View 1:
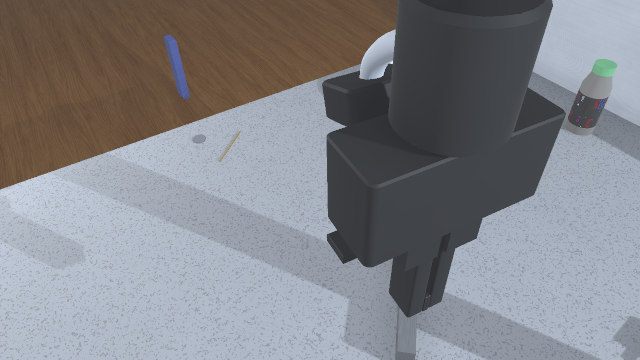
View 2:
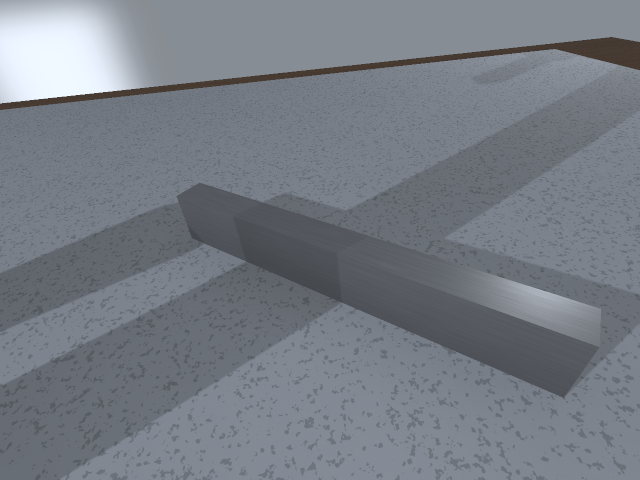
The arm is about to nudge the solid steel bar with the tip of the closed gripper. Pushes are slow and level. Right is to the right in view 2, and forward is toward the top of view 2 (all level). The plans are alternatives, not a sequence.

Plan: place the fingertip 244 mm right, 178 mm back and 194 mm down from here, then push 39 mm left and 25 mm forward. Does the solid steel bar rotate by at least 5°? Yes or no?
No

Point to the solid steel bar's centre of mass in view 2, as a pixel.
[335, 263]

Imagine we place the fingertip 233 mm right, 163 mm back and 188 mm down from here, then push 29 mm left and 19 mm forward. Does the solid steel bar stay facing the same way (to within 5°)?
Yes

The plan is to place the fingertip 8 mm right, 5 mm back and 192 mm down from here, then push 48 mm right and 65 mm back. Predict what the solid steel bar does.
It slides, and turns counterclockwise by about 10° (seen from above).

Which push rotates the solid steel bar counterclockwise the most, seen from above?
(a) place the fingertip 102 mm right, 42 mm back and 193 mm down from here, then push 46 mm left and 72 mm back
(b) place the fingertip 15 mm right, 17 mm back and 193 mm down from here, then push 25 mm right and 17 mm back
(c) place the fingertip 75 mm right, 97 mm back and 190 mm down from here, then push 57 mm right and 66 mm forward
(a)
